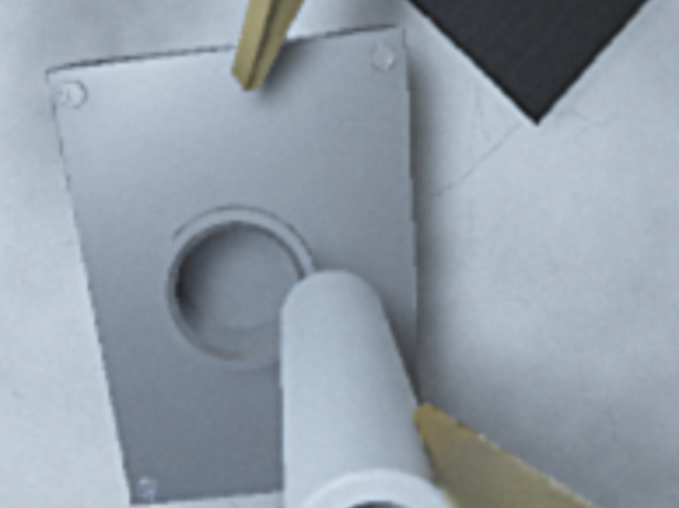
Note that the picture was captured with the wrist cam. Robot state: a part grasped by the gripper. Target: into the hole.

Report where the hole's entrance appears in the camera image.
(237, 293)
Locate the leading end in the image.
(331, 321)
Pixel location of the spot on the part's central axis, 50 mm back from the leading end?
(345, 395)
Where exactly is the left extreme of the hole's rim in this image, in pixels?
(175, 299)
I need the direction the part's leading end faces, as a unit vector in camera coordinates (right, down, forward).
[0.01, -0.45, 0.89]
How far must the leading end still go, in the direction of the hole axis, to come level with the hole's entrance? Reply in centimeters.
Can't tell exactly from nearly end-on: roughly 0 to 1 cm. A look from the side would settle it.
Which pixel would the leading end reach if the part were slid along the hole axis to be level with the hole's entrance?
(331, 318)
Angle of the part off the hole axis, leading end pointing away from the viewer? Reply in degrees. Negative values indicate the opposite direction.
0
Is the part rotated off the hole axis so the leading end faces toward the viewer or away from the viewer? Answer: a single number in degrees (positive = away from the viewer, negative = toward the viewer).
0
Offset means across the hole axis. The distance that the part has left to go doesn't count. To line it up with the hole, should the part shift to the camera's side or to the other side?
the camera's side
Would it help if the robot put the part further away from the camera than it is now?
No
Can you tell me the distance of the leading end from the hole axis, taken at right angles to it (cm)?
2.4 cm
